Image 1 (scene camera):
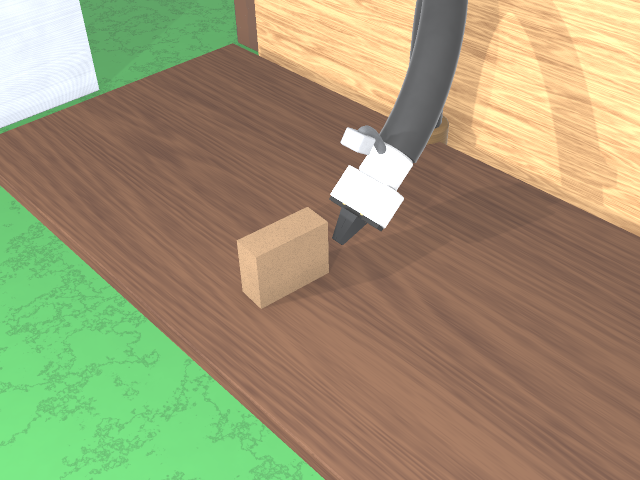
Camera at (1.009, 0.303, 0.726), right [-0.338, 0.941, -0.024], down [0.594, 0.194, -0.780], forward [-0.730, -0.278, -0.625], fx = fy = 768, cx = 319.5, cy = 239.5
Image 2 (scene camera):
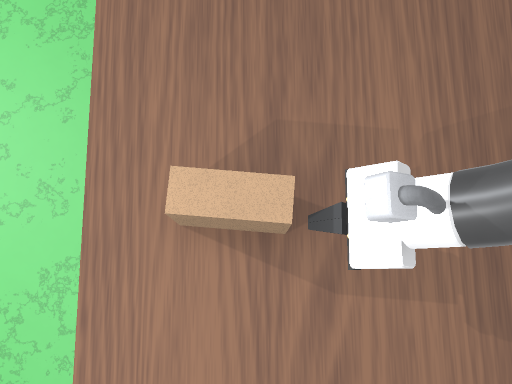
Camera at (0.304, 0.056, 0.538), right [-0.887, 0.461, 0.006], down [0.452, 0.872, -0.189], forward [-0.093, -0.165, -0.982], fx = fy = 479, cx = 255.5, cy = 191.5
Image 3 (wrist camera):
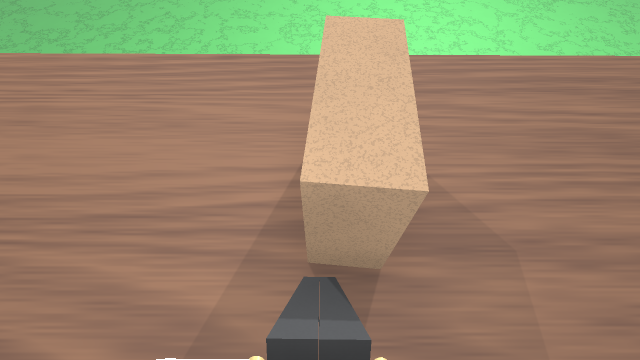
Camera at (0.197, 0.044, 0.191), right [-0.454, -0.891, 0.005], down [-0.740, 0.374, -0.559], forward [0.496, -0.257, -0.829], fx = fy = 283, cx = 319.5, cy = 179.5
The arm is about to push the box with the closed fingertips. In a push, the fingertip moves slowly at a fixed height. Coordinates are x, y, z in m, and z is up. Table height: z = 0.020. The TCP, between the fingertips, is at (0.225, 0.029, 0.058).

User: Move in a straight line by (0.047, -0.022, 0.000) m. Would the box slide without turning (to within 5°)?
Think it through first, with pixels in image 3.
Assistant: The push goes from (319, 287) to (315, 190).
In image 3, it goes mostly up.
The center of mass is at (354, 145). Projected to the push's height, it's at (352, 153).
The push's line passes left of the center of mass.
Pushing up, left of the center of mass, turns it clockwise.
Answer: No
